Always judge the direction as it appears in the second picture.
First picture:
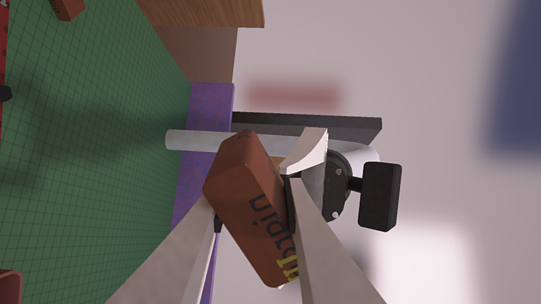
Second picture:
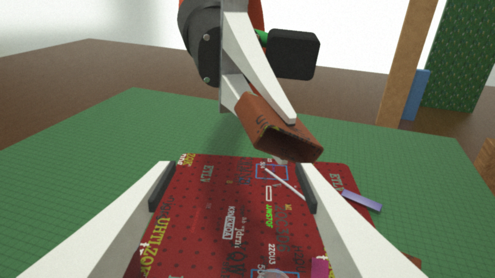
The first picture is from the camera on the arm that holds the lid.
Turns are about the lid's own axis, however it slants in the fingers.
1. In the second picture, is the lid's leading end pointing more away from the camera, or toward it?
toward

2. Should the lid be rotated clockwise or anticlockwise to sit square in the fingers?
anticlockwise
